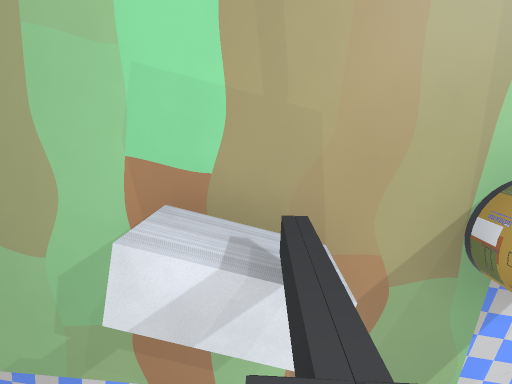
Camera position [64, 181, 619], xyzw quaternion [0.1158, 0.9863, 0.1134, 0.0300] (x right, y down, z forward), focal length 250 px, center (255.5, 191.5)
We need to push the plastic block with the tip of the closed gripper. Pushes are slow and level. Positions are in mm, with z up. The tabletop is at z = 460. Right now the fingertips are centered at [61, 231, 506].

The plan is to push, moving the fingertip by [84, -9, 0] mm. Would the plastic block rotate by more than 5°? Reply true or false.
true
